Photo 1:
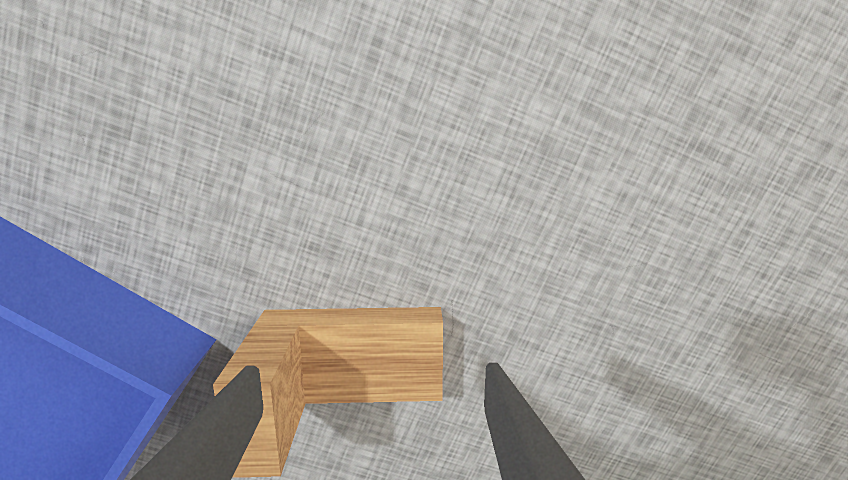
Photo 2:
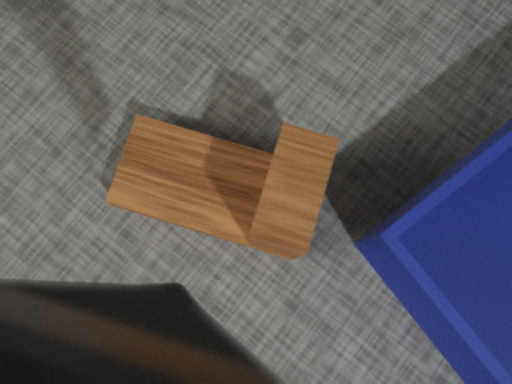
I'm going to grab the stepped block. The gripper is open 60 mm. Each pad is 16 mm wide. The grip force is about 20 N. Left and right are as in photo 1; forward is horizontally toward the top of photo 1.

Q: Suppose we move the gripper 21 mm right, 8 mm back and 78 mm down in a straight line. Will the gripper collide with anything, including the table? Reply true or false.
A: false
